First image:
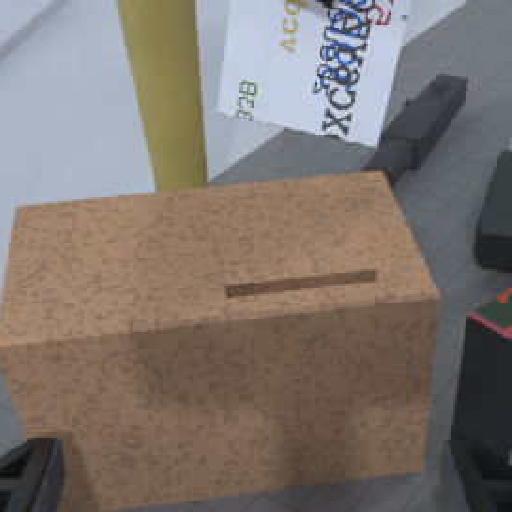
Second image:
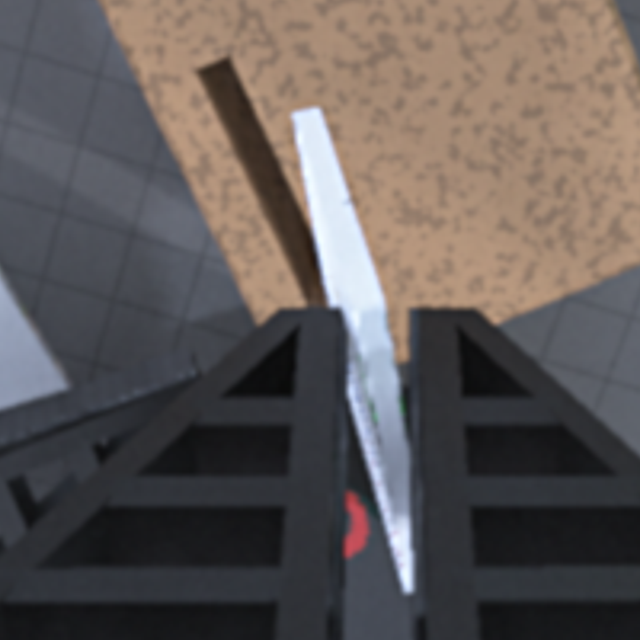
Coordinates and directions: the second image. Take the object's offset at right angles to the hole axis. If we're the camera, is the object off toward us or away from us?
toward us

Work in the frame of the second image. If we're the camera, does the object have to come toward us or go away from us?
away from us

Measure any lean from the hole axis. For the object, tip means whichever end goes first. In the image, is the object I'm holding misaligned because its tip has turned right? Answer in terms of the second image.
No

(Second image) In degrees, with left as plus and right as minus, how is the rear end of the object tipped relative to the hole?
-10.7°

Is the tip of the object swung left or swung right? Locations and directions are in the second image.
It's swung left.

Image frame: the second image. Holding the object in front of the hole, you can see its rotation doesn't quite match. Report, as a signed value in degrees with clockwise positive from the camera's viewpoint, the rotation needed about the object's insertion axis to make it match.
-14.0 degrees

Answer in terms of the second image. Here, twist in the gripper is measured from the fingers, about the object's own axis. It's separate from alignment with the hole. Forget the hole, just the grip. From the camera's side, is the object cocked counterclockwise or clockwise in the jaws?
counterclockwise

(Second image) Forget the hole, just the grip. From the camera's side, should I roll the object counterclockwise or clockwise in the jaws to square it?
clockwise

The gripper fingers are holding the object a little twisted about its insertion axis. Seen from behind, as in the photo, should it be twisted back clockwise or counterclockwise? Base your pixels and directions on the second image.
Clockwise

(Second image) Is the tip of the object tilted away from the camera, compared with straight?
No

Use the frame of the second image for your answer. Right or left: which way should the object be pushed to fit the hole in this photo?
It should be pushed to the left.

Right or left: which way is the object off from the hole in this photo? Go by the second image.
It's off to the right.
